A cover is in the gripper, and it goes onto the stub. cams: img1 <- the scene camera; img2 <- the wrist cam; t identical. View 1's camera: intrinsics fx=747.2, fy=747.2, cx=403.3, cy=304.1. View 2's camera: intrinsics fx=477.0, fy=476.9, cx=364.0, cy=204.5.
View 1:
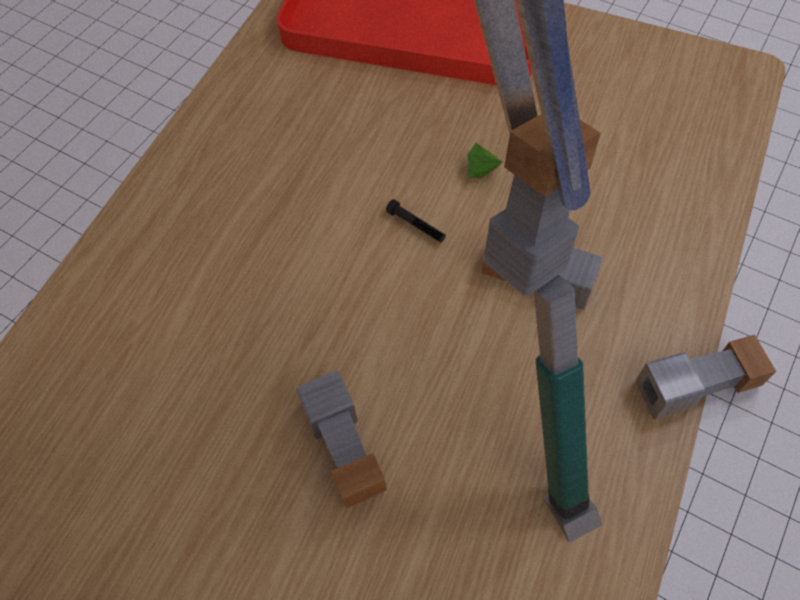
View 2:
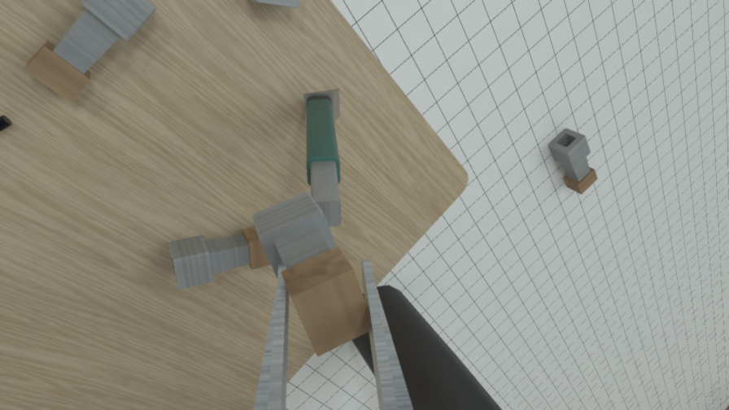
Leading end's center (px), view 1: (525, 263)
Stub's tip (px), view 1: (553, 288)
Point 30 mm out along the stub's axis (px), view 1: (548, 220)
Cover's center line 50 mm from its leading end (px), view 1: (549, 159)
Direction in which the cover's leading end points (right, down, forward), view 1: [-0.03, 0.63, 0.78]
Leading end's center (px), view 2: (290, 228)
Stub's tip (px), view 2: (326, 214)
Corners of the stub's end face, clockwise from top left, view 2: (310, 202), (340, 200), (341, 226), (312, 227)
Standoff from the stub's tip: 4 mm
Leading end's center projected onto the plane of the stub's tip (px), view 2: (290, 223)
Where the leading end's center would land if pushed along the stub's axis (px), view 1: (525, 271)
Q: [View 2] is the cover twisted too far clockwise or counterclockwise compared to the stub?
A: counterclockwise
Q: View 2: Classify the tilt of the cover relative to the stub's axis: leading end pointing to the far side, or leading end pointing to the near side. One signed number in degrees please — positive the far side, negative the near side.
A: +8
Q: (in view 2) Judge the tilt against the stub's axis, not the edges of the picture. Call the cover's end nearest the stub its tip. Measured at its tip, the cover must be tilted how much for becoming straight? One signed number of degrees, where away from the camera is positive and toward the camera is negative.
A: -8°
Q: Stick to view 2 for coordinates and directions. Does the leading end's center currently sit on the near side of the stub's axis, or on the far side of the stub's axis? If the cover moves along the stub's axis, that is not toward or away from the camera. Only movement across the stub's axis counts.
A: Far side
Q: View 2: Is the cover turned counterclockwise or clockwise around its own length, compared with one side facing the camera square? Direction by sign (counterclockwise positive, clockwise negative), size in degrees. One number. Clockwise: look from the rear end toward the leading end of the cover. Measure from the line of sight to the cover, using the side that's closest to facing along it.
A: -4
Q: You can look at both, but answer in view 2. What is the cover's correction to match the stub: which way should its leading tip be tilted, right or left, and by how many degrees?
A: Right, 13 degrees
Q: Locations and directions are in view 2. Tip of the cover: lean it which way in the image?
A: Right
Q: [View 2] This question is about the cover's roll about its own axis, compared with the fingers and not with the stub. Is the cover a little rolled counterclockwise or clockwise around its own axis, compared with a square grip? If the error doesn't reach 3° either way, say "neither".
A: Counterclockwise
